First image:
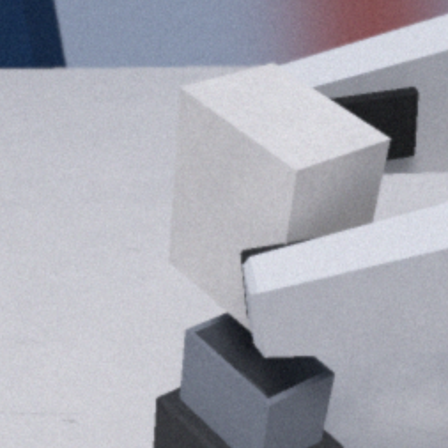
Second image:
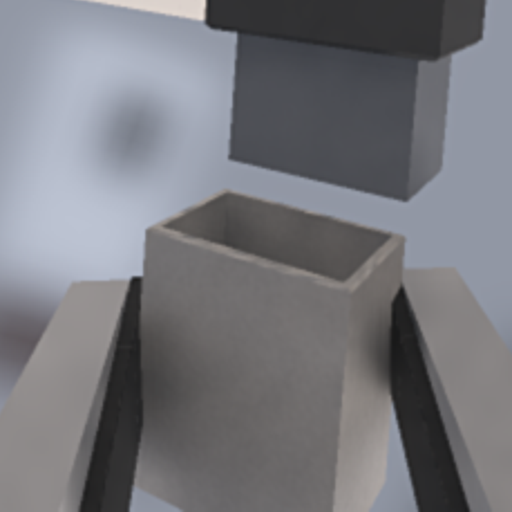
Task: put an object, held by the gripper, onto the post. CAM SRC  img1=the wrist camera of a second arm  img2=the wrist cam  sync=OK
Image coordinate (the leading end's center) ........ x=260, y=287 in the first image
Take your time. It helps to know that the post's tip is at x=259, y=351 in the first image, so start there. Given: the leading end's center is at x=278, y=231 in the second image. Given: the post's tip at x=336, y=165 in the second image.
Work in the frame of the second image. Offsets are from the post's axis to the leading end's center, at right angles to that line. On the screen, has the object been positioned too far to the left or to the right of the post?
It has been positioned too far to the left.
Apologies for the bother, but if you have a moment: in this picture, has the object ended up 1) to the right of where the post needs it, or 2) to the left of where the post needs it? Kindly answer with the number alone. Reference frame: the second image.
2
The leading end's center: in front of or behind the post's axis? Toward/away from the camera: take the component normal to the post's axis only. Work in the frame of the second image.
in front
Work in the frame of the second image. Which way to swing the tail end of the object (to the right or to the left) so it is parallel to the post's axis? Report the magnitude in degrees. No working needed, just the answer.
0°
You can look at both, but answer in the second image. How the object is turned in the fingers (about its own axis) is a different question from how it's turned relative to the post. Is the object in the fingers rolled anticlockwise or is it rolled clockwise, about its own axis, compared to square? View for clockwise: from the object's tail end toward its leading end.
anticlockwise
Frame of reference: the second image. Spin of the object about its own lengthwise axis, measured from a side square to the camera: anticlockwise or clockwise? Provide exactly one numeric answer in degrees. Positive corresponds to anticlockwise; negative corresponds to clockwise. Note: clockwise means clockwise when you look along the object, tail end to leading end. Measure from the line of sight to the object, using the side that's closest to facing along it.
25
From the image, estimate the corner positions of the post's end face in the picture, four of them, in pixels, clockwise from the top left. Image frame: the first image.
x=185, y=329, x=250, y=302, x=335, y=373, x=269, y=405
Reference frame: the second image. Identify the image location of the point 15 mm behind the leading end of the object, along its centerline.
x=268, y=362
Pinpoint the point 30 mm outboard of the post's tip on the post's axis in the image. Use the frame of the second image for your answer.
x=315, y=425
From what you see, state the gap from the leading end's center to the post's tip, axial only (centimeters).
0.77
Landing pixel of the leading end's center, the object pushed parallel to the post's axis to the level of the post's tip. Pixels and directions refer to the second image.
x=283, y=162
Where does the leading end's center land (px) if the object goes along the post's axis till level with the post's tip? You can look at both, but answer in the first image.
x=255, y=326
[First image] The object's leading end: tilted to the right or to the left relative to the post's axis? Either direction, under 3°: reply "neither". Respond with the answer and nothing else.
neither
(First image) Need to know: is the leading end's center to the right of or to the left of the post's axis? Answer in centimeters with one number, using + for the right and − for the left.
-0.12
